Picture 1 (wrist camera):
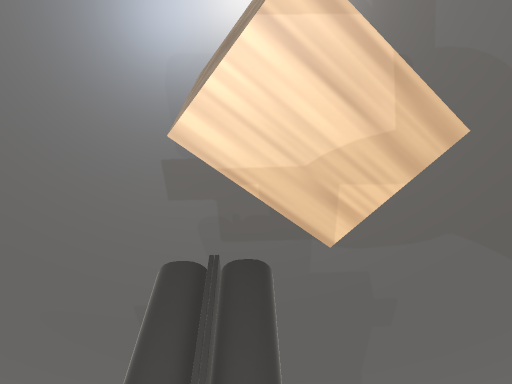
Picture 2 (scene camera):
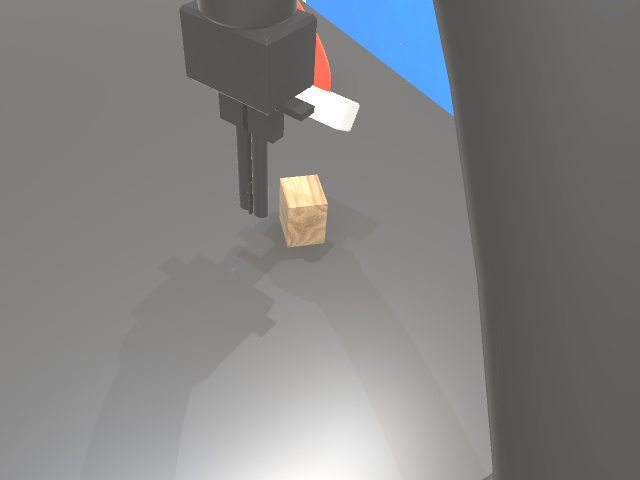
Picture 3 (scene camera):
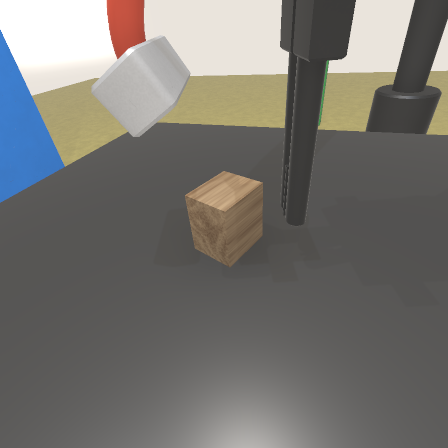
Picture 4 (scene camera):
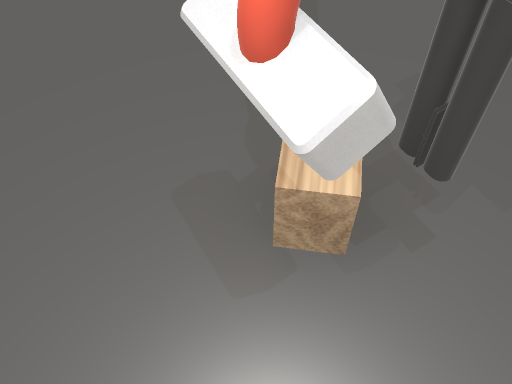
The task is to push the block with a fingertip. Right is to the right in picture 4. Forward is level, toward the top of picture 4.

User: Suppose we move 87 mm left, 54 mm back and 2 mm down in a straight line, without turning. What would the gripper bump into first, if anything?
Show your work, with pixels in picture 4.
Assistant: Path of the gripper's tip: [424, 160] to [207, 281]
Height above the table: 37 mm to 35 mm
After 21 mm, a finger hits the block at [362, 154].
Answer: The block
